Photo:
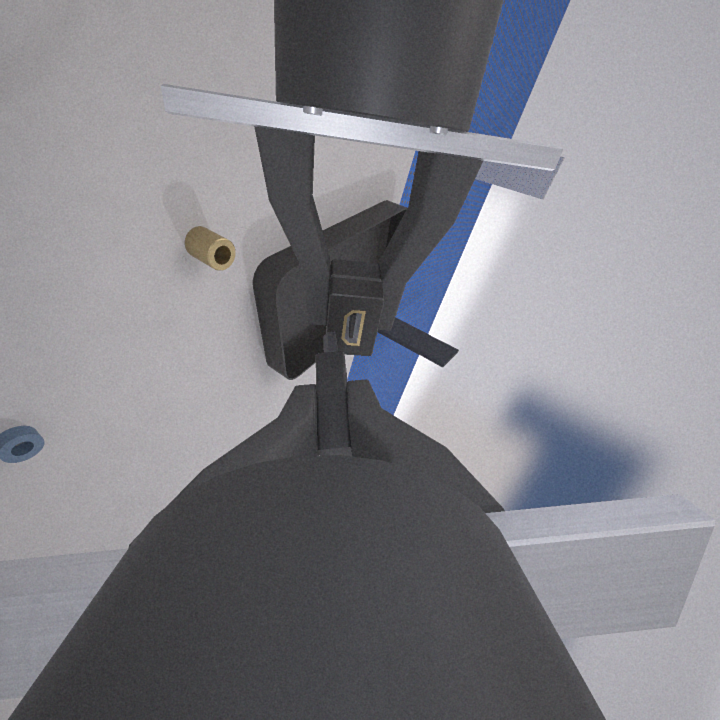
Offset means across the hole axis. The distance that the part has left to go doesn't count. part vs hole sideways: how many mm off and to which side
7.9 mm, left
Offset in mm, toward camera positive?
-5.9 mm
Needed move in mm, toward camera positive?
5.9 mm
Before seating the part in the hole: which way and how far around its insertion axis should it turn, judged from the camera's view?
clockwise 10°
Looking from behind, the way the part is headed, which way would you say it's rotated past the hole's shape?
Counterclockwise.
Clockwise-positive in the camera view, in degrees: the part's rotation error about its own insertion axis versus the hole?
-10°
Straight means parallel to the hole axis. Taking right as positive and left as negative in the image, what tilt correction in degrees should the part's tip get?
4°
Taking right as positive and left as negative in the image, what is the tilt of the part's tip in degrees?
-4°
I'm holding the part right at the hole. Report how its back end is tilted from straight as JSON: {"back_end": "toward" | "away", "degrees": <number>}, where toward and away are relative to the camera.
{"back_end": "away", "degrees": 11}
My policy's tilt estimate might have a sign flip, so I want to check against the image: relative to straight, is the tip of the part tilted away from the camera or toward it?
The tip is tilted toward the camera.
